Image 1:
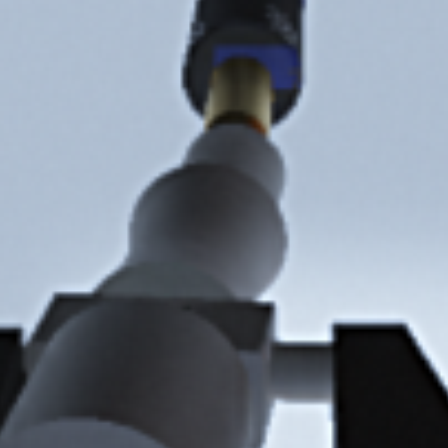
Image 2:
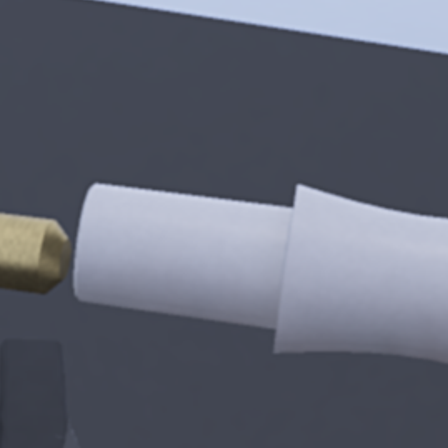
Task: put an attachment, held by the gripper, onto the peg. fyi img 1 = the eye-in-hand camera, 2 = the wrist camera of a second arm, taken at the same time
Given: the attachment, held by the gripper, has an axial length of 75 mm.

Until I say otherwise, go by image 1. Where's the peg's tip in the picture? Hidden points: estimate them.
(234,147)

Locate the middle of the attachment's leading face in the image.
(234,172)

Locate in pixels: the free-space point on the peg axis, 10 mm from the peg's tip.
(230,183)

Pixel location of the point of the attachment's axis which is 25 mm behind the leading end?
(199,260)

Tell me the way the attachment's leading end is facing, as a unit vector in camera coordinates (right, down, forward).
[0.11, -0.41, 0.90]

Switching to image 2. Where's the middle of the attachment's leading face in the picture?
(85,242)

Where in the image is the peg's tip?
(65,259)

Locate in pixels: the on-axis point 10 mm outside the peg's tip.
(165,272)

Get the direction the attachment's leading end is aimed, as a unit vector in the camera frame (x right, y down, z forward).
[-0.96, -0.14, 0.22]

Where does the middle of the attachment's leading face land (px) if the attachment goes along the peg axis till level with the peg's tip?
(65,239)

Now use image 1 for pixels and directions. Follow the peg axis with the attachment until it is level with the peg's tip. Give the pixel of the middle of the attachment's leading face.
(235,165)

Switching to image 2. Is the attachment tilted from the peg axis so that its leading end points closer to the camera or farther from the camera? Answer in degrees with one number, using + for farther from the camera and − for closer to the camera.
-6

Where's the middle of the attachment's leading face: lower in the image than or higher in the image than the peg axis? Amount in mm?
1.9 mm higher

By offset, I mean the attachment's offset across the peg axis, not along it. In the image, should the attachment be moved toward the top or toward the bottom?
Bottom

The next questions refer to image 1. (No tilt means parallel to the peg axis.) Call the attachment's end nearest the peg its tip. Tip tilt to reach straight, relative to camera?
2° toward the camera.

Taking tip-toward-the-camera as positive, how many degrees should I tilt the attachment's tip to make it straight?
2 degrees
